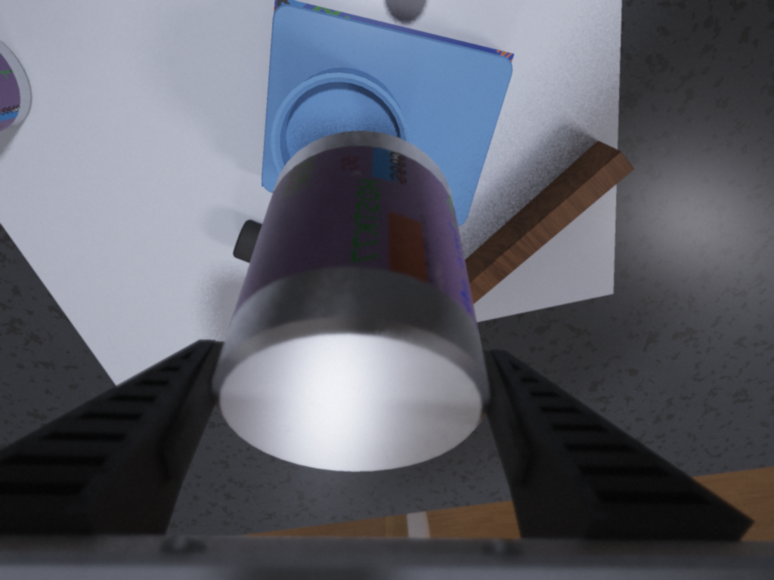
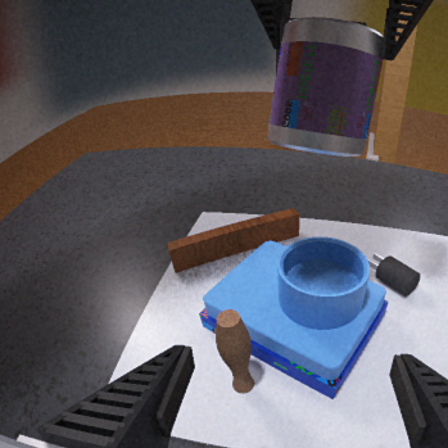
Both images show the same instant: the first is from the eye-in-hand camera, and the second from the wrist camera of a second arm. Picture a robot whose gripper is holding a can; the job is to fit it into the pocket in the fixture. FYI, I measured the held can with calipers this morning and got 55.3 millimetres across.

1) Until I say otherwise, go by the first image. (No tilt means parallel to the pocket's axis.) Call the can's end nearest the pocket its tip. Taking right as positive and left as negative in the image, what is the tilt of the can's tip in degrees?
2°
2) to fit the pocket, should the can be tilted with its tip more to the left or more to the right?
left
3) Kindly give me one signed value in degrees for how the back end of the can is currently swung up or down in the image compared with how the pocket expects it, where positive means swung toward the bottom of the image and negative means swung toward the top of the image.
+15°
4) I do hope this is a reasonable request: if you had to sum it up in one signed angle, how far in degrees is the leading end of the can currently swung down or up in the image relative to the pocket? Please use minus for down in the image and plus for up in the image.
+15°
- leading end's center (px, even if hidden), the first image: (363, 212)
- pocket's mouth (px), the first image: (341, 149)
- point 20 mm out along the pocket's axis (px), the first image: (338, 159)
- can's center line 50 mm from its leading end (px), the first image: (356, 337)
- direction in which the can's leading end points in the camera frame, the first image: [0.00, -0.71, 0.71]
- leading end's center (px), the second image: (315, 147)
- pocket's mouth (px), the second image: (323, 263)
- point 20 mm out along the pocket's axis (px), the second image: (326, 240)
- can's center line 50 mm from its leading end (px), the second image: (330, 63)
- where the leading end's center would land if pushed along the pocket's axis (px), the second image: (309, 258)
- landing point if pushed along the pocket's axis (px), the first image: (365, 151)
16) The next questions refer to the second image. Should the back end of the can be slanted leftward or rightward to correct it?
It should be slanted leftward.
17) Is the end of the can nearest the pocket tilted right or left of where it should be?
left
